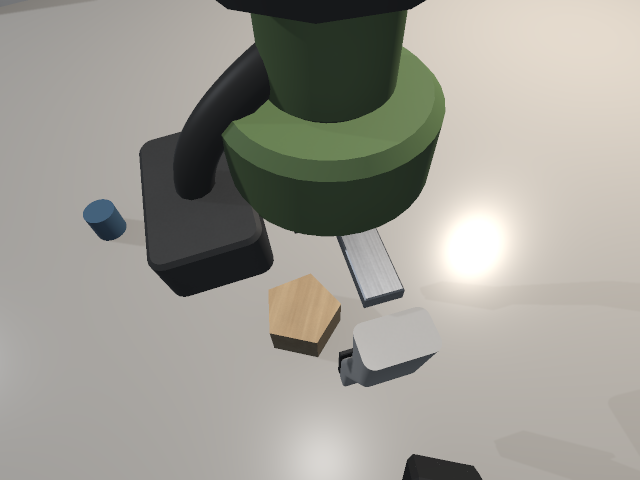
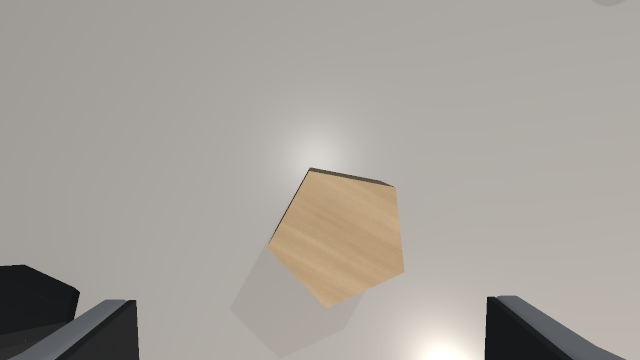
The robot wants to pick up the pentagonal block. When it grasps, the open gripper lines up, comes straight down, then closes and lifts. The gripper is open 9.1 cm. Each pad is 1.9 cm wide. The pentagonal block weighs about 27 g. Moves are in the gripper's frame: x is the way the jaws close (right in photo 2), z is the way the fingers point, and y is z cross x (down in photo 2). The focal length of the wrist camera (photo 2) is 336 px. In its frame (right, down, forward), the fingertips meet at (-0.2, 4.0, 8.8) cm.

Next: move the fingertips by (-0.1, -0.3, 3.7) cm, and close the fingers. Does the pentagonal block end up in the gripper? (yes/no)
yes

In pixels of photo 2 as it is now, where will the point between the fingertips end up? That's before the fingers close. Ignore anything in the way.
(311, 270)

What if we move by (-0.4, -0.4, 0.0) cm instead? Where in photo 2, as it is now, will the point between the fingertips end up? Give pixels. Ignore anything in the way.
(297, 318)
